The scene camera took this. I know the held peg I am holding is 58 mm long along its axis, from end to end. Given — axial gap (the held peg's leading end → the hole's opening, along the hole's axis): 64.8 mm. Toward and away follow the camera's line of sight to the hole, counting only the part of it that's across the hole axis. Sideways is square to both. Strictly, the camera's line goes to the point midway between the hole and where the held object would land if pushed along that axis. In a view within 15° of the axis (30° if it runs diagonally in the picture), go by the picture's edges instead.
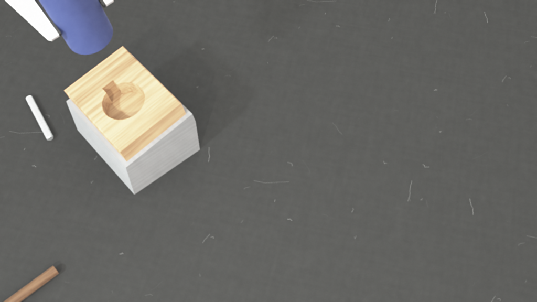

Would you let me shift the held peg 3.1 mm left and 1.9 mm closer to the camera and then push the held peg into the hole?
No. Turn the held peg 5 degrees counterclockwise, as seen from its back end. Then make that move, and slide it straight in.
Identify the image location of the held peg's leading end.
(90, 35)
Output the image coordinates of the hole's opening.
(123, 100)
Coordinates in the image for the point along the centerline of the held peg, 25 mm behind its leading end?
(73, 6)
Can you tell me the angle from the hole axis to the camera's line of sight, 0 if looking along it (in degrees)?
38 degrees
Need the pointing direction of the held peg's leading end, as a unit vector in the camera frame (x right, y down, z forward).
[0.14, 0.47, 0.87]
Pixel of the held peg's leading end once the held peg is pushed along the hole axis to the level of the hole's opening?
(126, 96)
